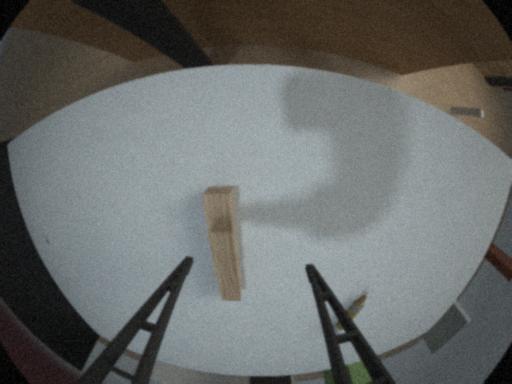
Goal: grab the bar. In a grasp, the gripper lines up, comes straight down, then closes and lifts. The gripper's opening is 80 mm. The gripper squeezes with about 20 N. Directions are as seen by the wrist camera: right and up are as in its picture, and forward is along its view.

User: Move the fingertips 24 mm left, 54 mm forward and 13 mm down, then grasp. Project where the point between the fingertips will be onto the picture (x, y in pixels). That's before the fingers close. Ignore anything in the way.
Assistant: (226, 255)

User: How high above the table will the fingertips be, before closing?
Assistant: 11 mm

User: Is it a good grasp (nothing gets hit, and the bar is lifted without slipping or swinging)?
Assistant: Yes.
